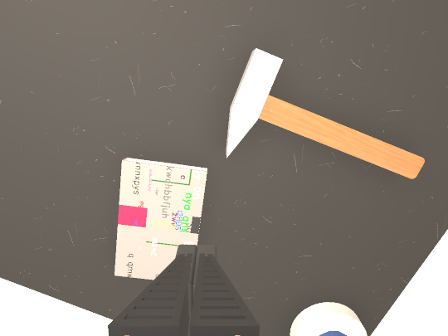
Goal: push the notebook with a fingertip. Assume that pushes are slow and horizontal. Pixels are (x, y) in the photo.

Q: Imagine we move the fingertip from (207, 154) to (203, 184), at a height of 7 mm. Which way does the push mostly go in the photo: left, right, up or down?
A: down

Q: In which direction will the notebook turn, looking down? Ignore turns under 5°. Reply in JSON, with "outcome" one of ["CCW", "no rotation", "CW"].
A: {"outcome": "CW"}
